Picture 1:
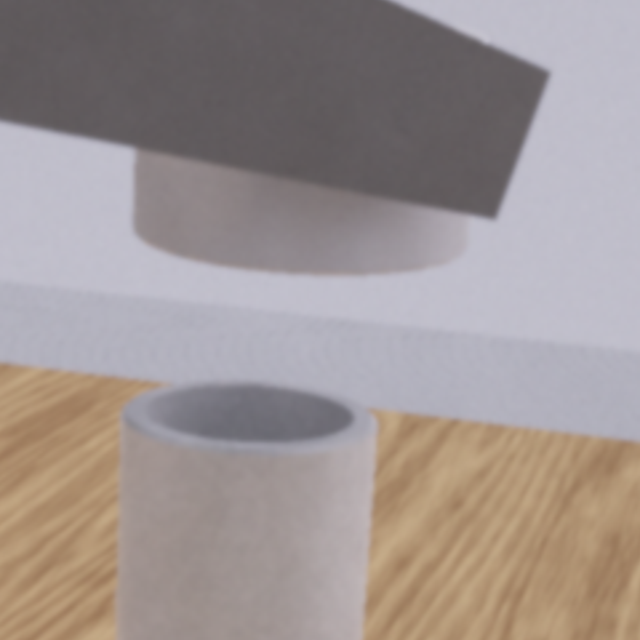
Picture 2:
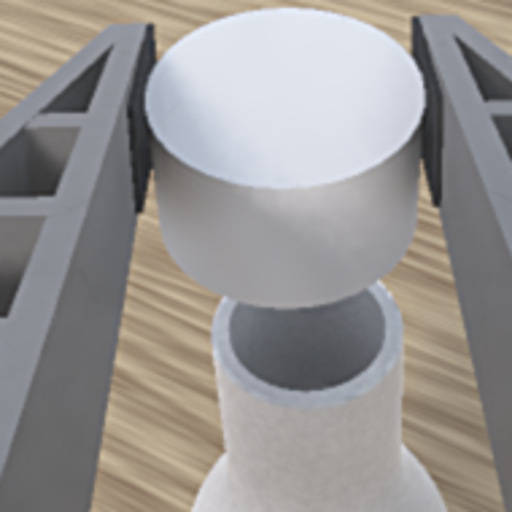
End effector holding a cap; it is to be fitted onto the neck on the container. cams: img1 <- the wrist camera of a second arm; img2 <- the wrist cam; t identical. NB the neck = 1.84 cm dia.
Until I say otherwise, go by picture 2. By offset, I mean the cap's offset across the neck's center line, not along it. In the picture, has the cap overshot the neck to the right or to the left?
It has overshot to the left.

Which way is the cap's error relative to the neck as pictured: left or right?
Left

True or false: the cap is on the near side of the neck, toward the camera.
False
